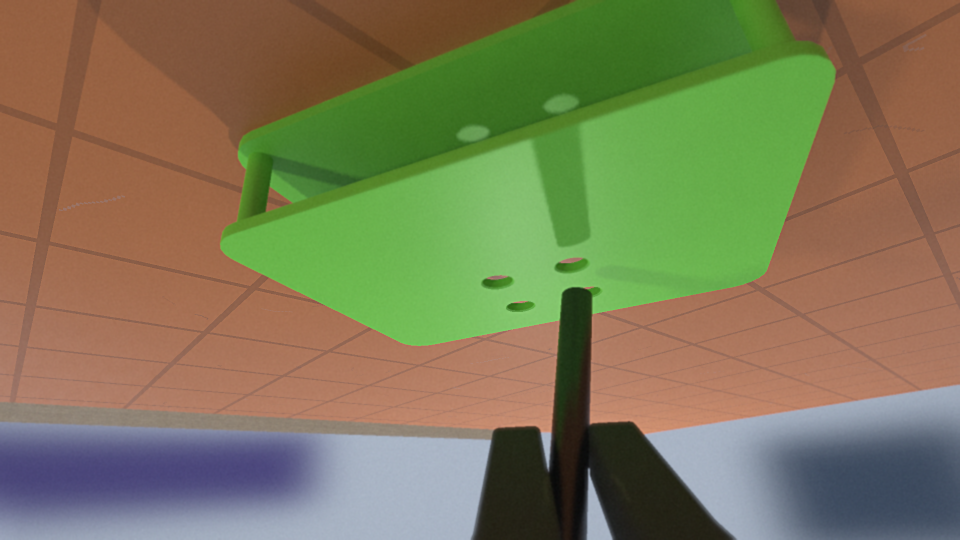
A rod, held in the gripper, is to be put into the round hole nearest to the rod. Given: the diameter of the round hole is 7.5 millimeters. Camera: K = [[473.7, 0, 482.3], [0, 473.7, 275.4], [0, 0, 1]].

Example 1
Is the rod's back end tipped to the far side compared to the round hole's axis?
No

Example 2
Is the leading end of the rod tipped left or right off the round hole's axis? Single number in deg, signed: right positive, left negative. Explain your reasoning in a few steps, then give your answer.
Leading end at (576, 296)
30 mm back along its center line: (570, 424)
If it were straight, that would be at (600, 435)
The difference has a component of 26.3 px left
At about 5.29 px/mm, that's 26.3 / 5.29 = 5.0 mm
Its back end leans asin(5.0 / 30) = 10° that way, so its leading end points right
=> 10

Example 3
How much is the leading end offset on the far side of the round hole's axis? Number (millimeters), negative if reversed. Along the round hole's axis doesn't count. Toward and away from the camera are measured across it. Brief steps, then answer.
Leading end at (576, 296), round hole at (572, 265)
Gap along the axis ≈ 8.2 mm
Pushed straight in, it lands at (571, 264)
Its miss has a component of 1.7 px to the near side
Scale that way ≈ 1.84 px/mm
Offset = 1.7 / 1.84 = 0.9 mm
=> -0.9
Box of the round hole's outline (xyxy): [556, 258, 588, 272]
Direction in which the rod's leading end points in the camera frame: [0.16, -0.77, 0.62]
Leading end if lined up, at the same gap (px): (577, 297)
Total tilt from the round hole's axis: 19°
